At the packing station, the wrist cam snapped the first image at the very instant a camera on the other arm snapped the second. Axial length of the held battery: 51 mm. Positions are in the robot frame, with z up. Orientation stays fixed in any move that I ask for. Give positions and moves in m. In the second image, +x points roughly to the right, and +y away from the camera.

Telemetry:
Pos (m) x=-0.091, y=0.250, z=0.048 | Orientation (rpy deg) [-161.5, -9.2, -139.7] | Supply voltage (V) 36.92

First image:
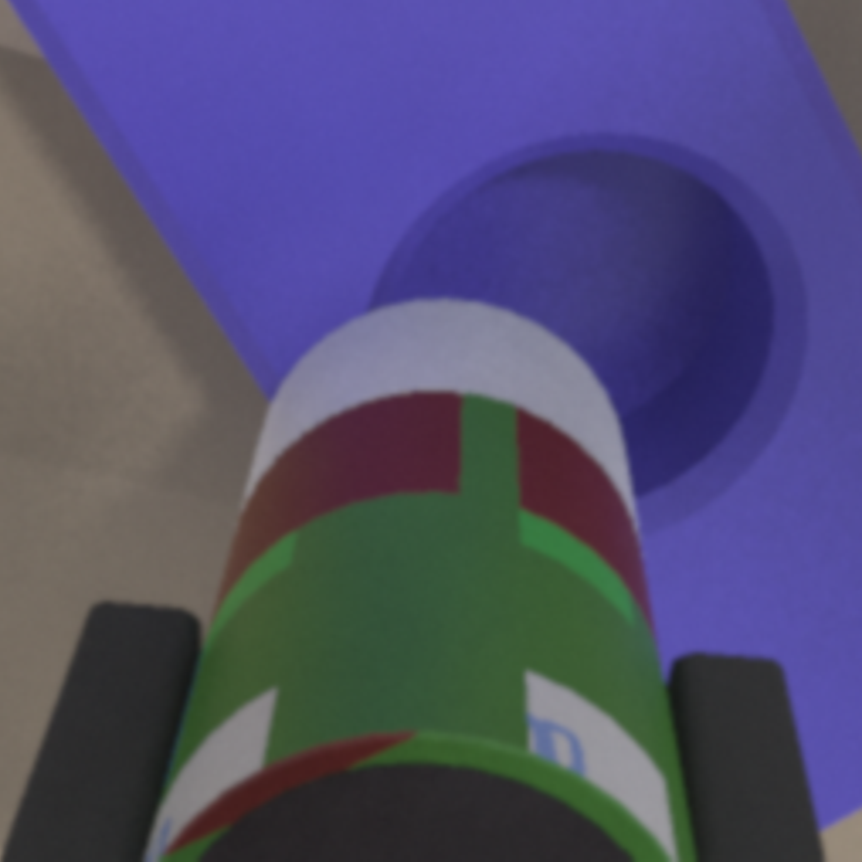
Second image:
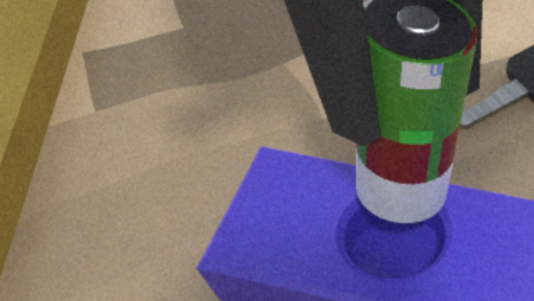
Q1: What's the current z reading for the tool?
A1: 0.048
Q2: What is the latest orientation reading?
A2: [-161.5, -9.2, -139.7]
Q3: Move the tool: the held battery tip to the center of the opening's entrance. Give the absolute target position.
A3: x=-0.093, y=0.237, z=0.046
